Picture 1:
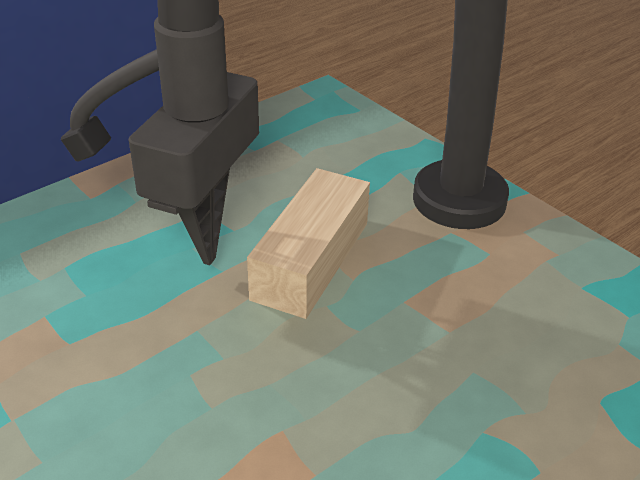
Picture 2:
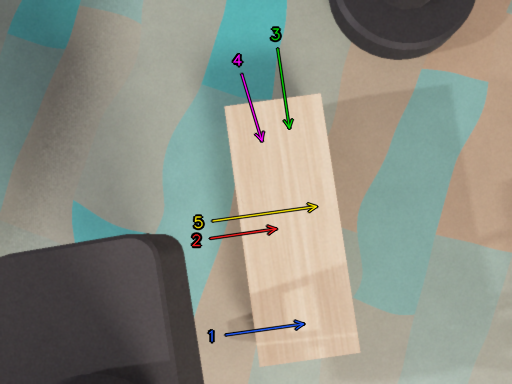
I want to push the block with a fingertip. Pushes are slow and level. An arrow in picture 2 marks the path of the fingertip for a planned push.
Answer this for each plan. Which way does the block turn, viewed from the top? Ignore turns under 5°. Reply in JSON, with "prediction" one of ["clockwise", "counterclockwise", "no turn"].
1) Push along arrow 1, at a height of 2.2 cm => {"prediction": "counterclockwise"}
